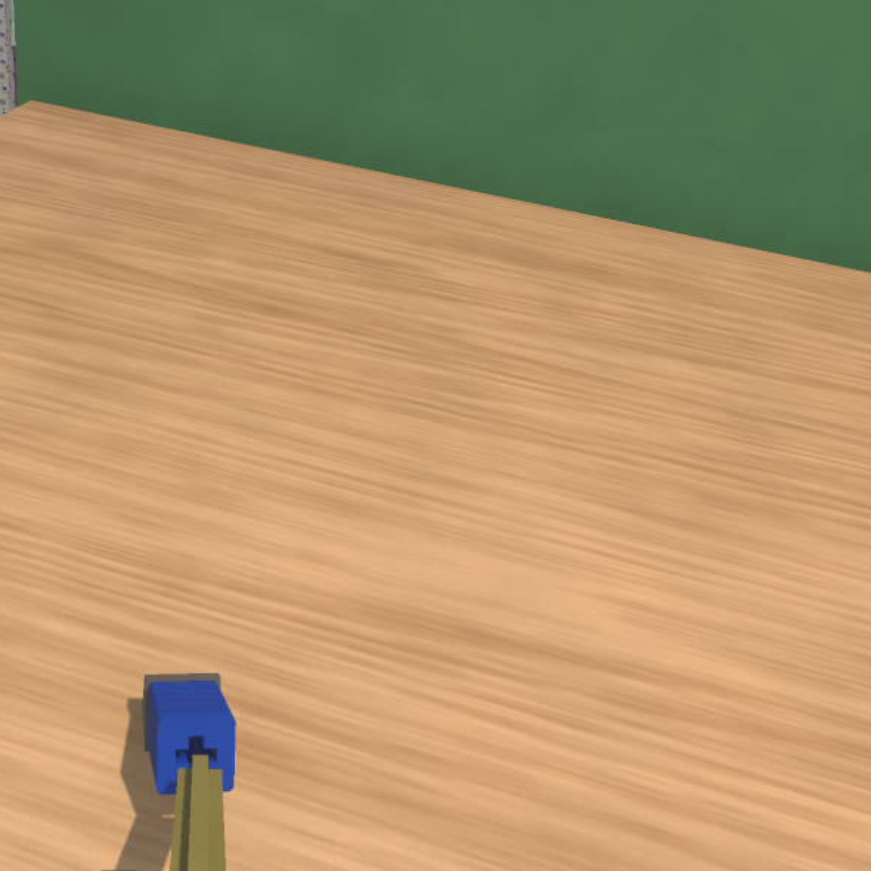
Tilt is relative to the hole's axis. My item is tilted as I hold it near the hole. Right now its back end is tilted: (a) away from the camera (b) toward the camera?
b
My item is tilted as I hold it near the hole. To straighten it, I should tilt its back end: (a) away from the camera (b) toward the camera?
a
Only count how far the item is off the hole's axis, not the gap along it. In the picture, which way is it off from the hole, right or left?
left
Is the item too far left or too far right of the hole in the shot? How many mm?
Left, 1 mm
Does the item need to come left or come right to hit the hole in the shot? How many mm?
Right, 1 mm
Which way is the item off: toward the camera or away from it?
Toward the camera, 1 mm.
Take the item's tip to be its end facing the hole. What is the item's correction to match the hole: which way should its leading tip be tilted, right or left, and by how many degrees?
Left, 7.4 degrees
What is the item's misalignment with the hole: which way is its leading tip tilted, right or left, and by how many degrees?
Right, 7.4 degrees
